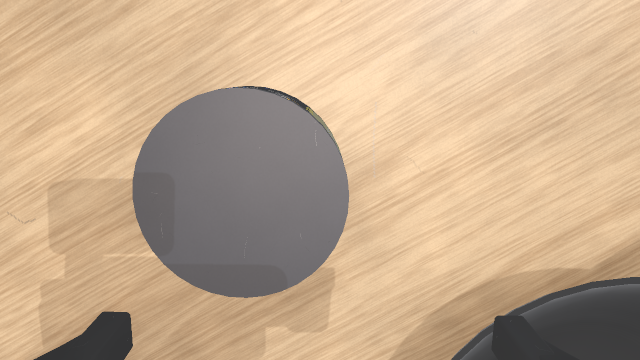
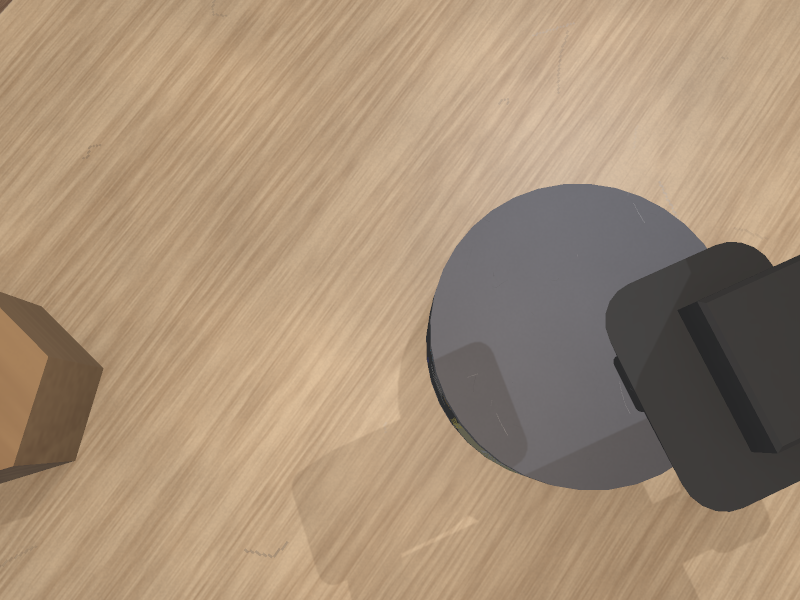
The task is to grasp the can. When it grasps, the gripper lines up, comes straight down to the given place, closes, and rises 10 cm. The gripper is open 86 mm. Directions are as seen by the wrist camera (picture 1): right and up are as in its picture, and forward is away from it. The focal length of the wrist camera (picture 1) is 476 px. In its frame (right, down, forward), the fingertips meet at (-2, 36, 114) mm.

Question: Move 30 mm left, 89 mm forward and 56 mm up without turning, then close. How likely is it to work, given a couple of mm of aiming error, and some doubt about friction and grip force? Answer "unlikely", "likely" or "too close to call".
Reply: too close to call

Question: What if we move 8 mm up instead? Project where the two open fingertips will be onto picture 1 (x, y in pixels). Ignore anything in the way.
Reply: (132, 294) and (492, 298)

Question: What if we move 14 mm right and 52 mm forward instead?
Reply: (232, 282) and (479, 285)

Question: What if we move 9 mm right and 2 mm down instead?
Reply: (170, 338) and (530, 341)

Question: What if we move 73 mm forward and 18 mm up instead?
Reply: (205, 225) and (425, 227)

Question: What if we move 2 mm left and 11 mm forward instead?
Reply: (141, 316) and (468, 319)

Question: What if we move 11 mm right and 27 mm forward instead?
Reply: (204, 301) and (495, 303)
